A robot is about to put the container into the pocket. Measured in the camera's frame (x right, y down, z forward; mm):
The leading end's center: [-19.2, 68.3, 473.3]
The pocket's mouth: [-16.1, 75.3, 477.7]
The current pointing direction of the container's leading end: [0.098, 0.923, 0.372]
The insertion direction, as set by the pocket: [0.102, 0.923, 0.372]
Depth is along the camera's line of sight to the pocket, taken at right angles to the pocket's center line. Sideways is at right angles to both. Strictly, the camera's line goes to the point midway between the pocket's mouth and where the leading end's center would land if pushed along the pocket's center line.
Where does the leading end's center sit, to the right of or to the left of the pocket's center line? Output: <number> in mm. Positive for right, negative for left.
-2.4
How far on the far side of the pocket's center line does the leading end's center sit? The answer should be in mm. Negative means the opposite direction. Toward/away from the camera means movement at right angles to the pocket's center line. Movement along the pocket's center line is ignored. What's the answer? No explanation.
-1.3
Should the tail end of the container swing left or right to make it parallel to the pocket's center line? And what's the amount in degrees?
0°
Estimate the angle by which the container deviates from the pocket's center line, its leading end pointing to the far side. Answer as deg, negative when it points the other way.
0
